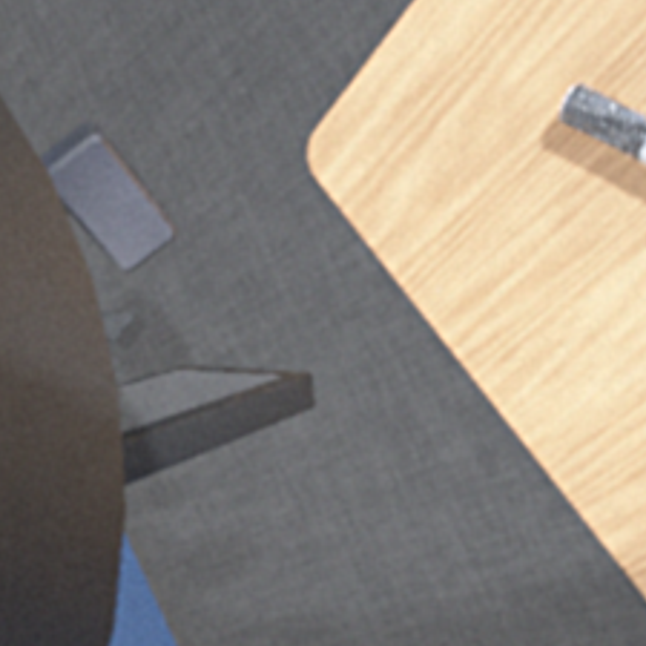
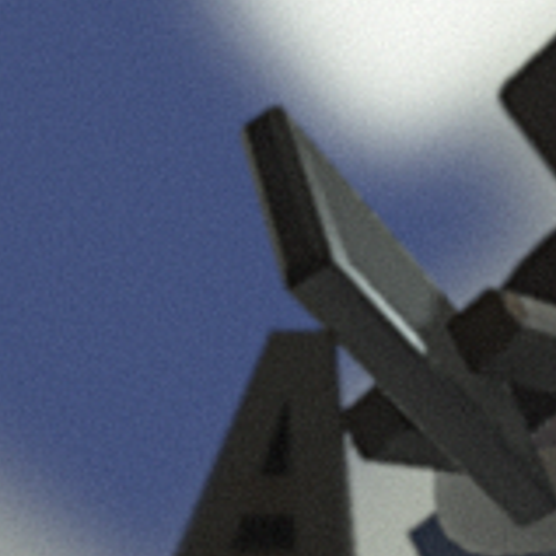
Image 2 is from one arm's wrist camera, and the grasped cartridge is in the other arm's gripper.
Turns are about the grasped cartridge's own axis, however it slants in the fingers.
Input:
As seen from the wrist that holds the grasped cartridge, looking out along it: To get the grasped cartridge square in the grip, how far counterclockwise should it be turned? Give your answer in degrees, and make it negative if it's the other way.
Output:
3

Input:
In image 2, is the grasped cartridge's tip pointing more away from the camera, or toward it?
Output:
toward

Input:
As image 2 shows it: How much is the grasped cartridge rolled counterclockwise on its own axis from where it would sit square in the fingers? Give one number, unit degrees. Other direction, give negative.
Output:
3

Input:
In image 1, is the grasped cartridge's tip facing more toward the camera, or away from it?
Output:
away
